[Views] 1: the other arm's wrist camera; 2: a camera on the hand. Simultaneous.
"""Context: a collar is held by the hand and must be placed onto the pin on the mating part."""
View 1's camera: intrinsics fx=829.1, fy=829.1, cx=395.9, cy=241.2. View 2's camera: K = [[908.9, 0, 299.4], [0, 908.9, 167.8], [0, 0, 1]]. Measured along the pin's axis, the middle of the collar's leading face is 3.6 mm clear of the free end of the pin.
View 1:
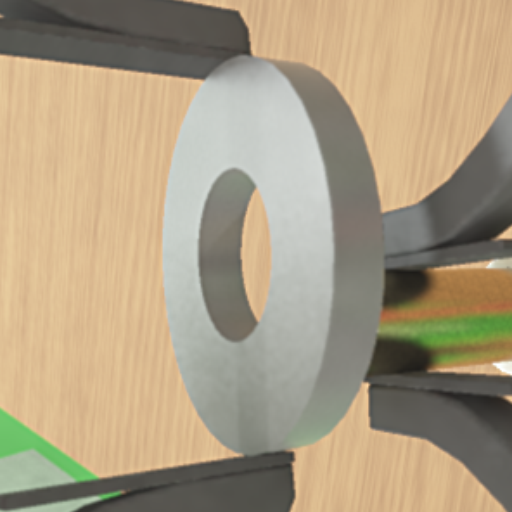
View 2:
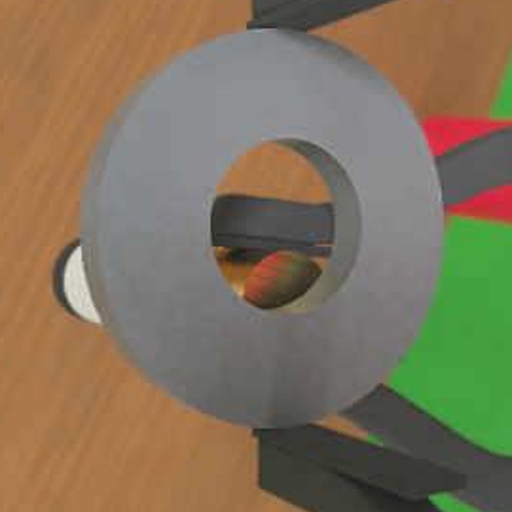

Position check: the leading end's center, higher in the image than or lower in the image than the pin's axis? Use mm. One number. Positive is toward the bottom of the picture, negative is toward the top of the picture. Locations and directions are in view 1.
-11.0
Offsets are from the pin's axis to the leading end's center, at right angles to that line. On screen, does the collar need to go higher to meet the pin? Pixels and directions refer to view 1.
No
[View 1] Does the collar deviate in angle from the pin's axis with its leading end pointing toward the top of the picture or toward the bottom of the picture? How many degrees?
Up, 1 degree
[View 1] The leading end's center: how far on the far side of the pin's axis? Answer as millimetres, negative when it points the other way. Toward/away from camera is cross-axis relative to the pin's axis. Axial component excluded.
+7.8
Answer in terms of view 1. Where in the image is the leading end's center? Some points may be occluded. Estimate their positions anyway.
(277, 254)
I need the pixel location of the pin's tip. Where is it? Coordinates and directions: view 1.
(325, 325)
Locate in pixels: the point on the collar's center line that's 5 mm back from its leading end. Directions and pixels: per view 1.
(247, 254)
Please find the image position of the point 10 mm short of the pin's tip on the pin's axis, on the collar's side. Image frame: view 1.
(264, 329)
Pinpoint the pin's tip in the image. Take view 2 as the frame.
(287, 301)
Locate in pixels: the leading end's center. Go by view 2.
(264, 225)
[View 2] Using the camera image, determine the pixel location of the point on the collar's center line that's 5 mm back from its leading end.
(281, 225)
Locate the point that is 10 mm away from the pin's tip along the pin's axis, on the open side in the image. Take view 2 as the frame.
(321, 305)
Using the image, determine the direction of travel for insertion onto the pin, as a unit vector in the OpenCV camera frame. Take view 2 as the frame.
[-0.52, 0.06, 0.85]
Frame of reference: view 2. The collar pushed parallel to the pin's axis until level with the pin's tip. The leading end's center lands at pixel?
(253, 225)
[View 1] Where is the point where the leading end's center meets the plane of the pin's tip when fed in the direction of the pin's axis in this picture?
(298, 254)
